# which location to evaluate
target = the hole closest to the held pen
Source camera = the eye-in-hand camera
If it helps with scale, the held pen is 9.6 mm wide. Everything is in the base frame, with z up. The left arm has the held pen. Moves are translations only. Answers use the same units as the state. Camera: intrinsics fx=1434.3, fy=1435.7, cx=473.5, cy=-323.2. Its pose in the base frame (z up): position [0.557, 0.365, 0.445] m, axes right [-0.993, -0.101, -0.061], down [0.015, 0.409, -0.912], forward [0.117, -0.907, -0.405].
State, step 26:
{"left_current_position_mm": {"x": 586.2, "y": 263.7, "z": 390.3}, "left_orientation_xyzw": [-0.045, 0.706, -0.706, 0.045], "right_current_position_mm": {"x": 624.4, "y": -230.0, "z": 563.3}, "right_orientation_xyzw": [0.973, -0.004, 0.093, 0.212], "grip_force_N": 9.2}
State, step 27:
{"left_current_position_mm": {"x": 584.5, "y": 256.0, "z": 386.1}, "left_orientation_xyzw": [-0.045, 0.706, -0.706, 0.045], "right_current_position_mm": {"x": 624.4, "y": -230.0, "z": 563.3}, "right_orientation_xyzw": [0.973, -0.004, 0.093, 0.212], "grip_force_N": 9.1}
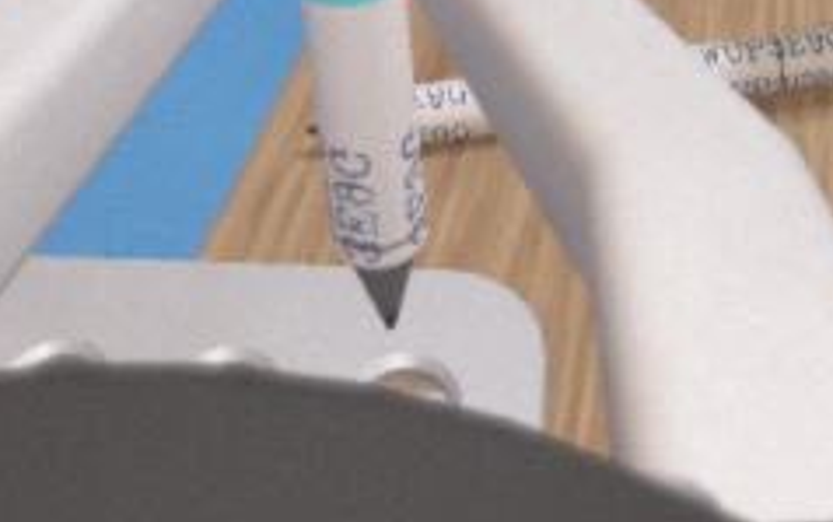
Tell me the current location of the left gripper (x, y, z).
{"x": 584.5, "y": 256.0, "z": 386.1}

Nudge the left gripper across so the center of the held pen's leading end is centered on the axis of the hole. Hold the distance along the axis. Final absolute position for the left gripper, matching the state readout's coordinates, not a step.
{"x": 584.2, "y": 256.2, "z": 386.1}

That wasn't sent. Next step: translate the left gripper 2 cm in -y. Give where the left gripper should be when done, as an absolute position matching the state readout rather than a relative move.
{"x": 584.5, "y": 236.0, "z": 386.1}

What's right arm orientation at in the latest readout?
[0.973, -0.004, 0.093, 0.212]

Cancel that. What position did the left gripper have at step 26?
{"x": 586.2, "y": 263.7, "z": 390.3}
